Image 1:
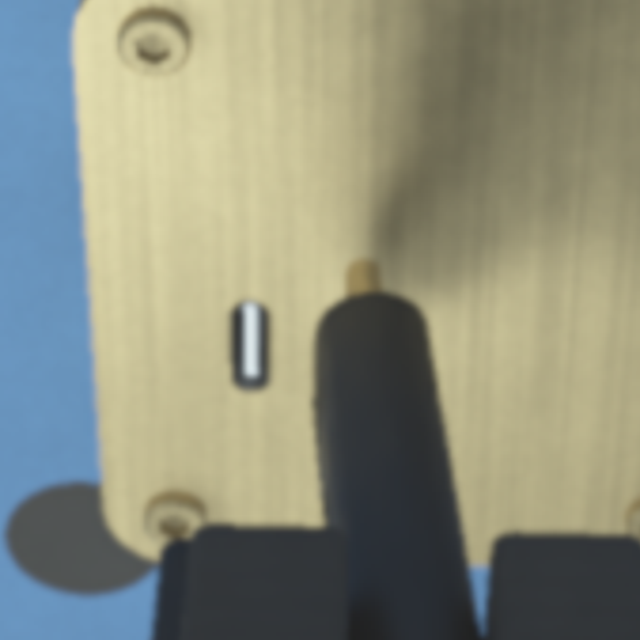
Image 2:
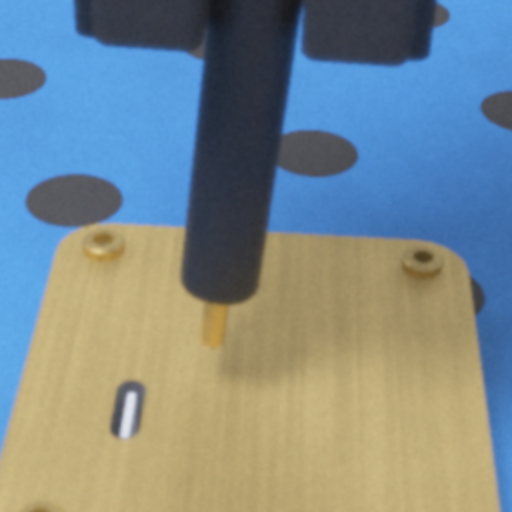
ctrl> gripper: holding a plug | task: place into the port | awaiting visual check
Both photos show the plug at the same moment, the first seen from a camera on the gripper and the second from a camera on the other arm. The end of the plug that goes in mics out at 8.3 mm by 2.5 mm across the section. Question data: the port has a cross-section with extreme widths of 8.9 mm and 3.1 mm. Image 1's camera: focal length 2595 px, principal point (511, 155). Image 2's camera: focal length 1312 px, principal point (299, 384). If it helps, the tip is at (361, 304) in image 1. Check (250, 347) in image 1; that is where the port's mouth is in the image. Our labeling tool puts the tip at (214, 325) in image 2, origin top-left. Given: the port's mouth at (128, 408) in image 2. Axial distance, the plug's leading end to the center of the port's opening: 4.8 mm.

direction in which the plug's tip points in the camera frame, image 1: [-0.13, -0.54, 0.83]
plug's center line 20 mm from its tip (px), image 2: (236, 155)
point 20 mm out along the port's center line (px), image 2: (120, 247)
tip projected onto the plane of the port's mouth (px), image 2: (213, 361)
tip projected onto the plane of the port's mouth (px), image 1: (361, 261)

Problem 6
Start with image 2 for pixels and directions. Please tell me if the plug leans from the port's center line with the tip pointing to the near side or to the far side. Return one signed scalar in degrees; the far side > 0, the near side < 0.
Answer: -2.4

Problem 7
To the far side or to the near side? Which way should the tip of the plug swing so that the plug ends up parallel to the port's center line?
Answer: far side

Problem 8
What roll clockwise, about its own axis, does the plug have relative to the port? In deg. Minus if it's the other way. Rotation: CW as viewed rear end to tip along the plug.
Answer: 1.6

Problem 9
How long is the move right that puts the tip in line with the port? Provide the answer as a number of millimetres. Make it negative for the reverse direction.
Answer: -8.9

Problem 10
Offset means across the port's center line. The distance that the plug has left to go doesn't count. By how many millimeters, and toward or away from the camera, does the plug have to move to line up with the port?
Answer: 7.3 mm toward the camera.

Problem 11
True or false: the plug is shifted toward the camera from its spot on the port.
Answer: False

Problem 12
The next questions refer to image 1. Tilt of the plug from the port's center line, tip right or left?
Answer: left

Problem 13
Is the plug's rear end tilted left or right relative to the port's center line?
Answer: right
